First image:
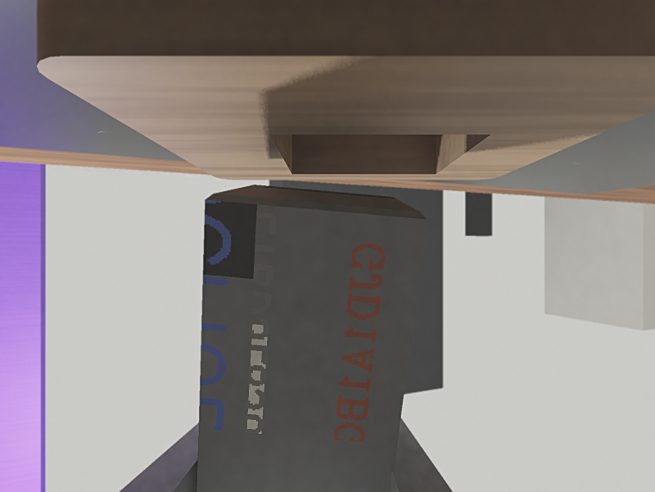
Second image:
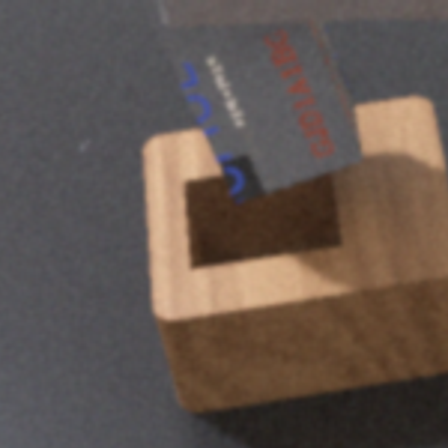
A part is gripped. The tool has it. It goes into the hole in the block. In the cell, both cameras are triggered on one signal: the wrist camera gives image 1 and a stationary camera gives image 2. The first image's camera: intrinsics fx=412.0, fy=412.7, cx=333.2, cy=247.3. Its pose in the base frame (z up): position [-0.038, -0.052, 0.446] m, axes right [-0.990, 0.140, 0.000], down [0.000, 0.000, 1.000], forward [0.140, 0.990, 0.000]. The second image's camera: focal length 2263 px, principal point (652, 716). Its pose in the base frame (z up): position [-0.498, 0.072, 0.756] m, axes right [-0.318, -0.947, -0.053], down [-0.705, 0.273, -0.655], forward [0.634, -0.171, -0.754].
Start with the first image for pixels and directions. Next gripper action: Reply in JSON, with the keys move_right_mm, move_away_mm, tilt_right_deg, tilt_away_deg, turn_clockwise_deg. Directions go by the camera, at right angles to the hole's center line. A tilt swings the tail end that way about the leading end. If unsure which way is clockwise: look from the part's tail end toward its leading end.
{"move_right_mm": 9.6, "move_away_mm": 11.4, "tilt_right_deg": 5, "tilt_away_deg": -11, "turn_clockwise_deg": 0}
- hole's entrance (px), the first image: (370, 158)
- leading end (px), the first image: (321, 195)
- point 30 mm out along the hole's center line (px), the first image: (370, 302)
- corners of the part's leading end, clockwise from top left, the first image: (213, 193), (254, 184), (392, 196), (420, 211)
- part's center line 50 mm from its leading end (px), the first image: (301, 439)
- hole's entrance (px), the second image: (261, 212)
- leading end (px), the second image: (297, 150)
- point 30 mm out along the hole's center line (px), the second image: (238, 106)
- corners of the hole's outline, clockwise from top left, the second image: (182, 180), (329, 158), (343, 246), (190, 270)
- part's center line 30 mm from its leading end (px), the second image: (250, 42)
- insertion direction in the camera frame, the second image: [0.05, 0.65, 0.75]
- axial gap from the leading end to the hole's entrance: 9.1 mm
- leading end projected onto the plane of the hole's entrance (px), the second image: (303, 182)
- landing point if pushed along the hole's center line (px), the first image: (321, 145)

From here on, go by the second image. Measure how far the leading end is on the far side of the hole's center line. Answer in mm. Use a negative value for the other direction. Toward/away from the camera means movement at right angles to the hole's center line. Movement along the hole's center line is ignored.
9.4

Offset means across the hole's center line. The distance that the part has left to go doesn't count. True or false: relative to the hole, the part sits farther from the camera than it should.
True
